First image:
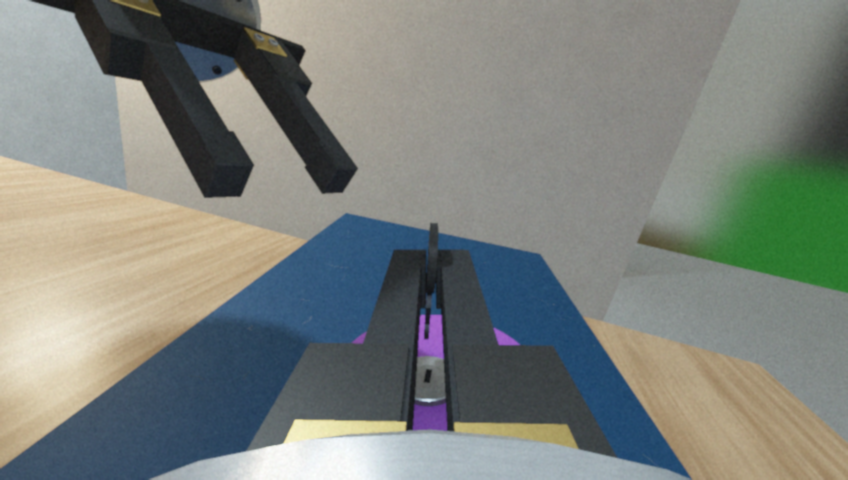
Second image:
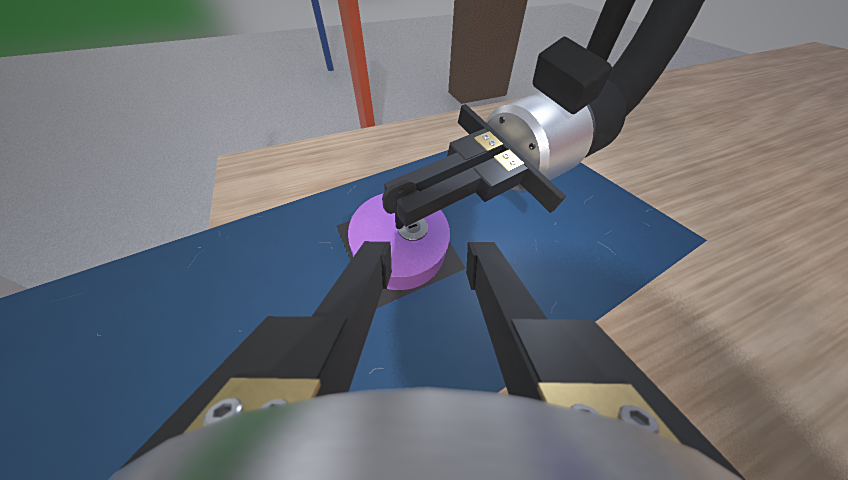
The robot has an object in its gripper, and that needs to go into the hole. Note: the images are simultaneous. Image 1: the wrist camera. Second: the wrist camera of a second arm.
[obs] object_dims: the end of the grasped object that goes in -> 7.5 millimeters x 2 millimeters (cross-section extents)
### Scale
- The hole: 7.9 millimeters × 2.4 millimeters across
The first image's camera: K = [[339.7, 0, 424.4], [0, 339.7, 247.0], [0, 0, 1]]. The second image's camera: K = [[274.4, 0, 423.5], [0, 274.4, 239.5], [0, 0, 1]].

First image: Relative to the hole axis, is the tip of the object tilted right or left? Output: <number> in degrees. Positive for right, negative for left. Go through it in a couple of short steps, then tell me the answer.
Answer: Tip at (426, 337)
30 mm back along its center line: (430, 271)
If it were straight, that would be at (427, 271)
The difference has a component of 3.7 px right
At about 2.56 px/mm, that's 3.7 / 2.56 = 1.4 mm
Its tail end leans asin(1.4 / 30) = 3° that way, so its tip points left
Final answer: -3
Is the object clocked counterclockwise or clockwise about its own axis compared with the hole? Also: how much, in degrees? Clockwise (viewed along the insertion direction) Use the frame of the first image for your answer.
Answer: Counterclockwise, 7°
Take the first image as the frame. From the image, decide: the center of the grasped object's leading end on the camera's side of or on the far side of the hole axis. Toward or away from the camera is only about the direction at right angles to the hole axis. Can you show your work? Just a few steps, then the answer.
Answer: The first image: tip at (426, 337), hole at (427, 375)
The second image: tip at (400, 227), hole at (412, 226)
Let g be the gap along the axis, d the offset away from the first image's camera, and s the offset to the right in the first image
s ≈ -1.0 mm
In the first image it looks 14.9 mm out along the axis: 0.78 g + 0.63 d = 14.9
In the second image it looks -2.2 mm out along the axis: 0.56 g - 0.5 d + 0.66 s = -2.2
Solving: g = 8.7 mm, d = 12.9 mm
Final answer: Far side
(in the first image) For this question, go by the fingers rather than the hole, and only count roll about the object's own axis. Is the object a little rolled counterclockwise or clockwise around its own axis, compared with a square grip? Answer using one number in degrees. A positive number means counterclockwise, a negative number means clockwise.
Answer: 0
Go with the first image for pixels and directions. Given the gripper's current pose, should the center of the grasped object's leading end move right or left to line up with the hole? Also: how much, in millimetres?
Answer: Right, 1.0 mm
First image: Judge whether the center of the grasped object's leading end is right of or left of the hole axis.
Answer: Left
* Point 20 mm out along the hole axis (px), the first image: (428, 331)
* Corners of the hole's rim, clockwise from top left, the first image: (426, 369), (432, 369), (429, 383), (423, 382)
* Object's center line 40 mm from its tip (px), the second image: (399, 193)
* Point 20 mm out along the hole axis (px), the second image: (413, 211)
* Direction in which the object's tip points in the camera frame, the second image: [-0.06, 0.55, 0.83]
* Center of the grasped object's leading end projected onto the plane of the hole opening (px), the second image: (400, 233)
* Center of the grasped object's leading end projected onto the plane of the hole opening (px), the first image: (425, 355)
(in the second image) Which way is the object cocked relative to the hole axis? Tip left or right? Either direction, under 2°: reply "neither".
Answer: neither
